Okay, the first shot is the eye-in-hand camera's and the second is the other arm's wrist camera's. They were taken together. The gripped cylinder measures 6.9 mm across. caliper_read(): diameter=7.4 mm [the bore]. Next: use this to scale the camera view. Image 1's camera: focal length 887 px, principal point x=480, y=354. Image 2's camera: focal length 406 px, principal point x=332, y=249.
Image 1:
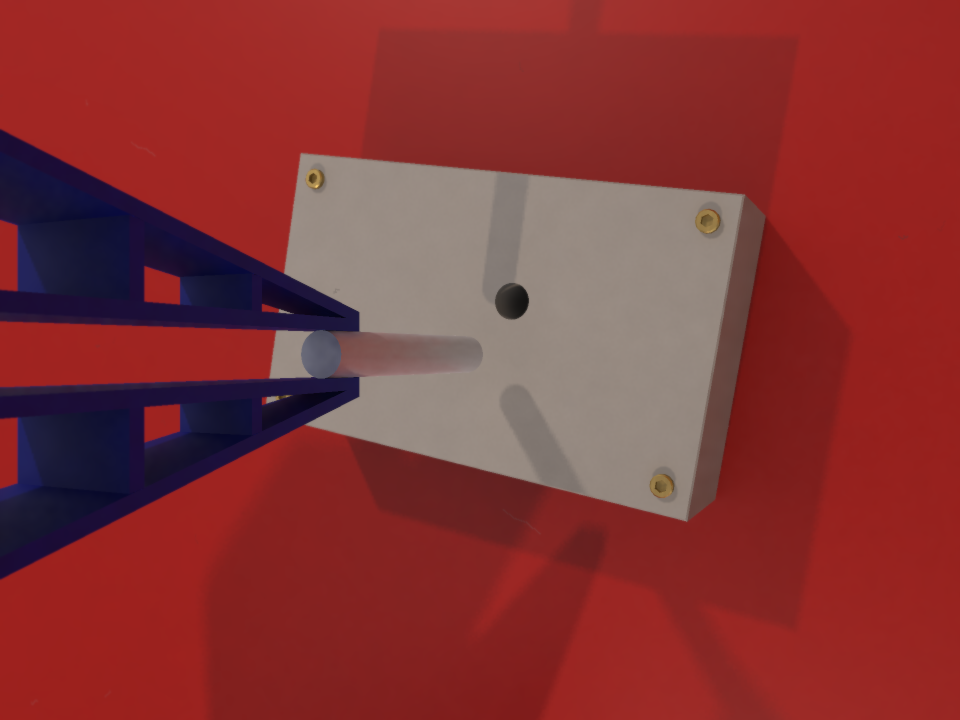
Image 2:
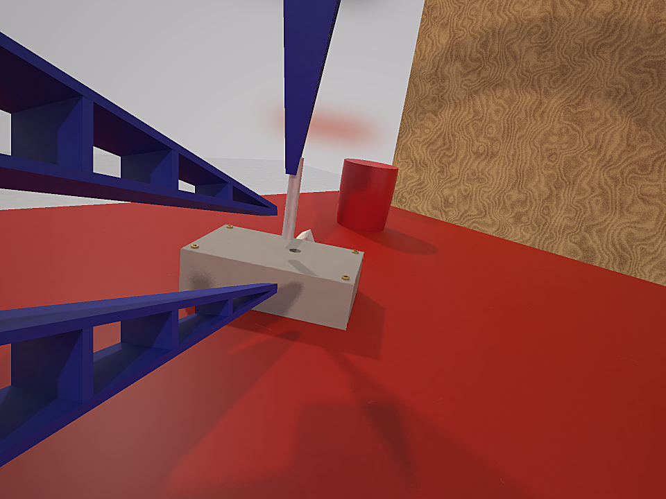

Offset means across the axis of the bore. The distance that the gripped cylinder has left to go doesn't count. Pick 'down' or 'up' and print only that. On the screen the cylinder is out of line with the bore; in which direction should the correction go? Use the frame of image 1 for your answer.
up
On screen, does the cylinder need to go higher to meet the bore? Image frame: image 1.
Yes
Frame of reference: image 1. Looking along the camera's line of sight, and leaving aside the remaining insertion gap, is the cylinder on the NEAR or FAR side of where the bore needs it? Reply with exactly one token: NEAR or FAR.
FAR
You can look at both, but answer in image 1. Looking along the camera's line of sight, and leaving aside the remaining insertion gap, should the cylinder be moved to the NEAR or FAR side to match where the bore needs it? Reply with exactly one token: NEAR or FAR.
NEAR
